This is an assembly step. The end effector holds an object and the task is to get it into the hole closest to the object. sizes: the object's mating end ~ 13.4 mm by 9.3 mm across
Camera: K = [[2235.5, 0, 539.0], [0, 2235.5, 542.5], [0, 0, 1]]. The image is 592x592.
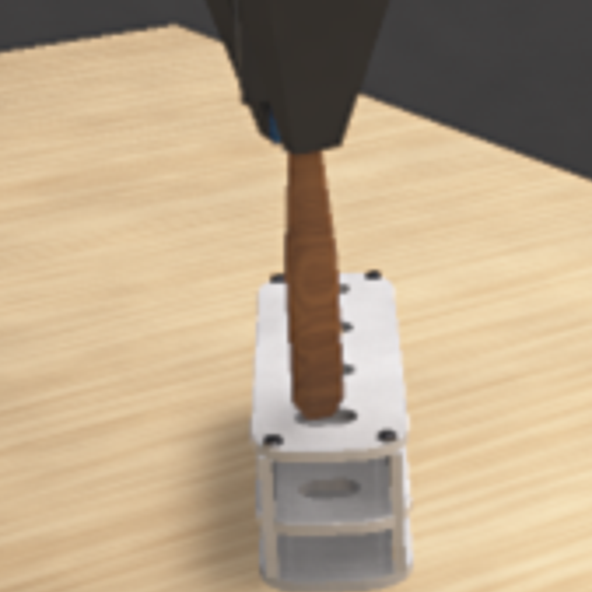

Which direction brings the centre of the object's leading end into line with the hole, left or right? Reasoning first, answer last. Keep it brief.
Bottom at (319, 414), hole at (326, 417)
Gap along the axis ≈ 0.4 mm
Pushed straight in, it lands at (319, 416)
Its miss has a component of 6.9 px left
Scale that way ≈ 4.09 px/mm
Offset = 6.9 / 4.09 = 1.7 mm
Final answer: Right
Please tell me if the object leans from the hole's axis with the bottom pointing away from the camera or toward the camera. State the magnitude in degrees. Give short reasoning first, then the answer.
If it were straight, the object would be seen about 68° from end-on
It's seen about 68° from end-on
Its upper end leans 68 - 68 = 0°
Final answer: 0 degrees
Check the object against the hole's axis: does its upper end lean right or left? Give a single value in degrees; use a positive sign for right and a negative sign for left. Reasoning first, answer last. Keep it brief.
Bottom at (319, 414)
50 mm back along its center line: (308, 218)
If it were straight, that would be at (308, 218)
The difference has a component of 0.0 px left
At about 4.26 px/mm, that's 0.0 / 4.26 = 0.0 mm
Its upper end leans asin(0.0 / 50) = 0° that way
Final answer: 0
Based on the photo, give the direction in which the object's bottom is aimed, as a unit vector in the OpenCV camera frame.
[0.01, 0.90, 0.44]
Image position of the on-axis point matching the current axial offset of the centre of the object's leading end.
(326, 415)
